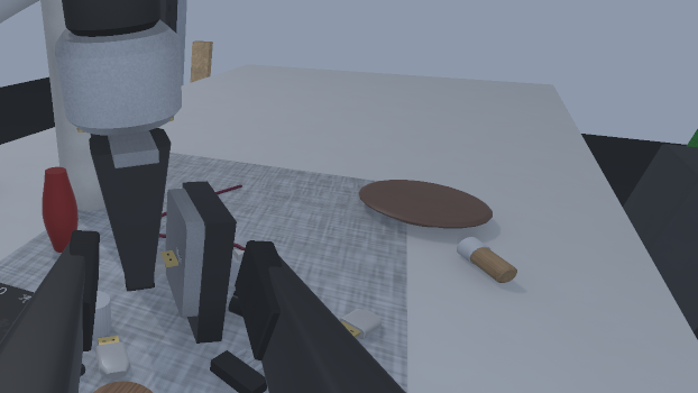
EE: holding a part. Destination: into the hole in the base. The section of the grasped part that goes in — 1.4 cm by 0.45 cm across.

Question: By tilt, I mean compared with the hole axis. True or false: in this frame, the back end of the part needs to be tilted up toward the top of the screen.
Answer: True
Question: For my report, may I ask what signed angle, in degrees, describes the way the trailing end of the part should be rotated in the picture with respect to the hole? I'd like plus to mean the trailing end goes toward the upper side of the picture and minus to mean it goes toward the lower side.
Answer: +6°
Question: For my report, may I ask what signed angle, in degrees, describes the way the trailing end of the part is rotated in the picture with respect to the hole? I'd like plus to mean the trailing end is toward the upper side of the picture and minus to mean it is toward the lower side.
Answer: -6°
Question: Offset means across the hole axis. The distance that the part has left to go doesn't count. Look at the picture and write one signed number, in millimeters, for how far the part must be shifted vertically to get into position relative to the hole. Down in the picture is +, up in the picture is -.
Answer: -1.7 mm
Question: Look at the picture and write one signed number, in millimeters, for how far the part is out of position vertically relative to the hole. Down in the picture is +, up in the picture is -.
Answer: +1.7 mm
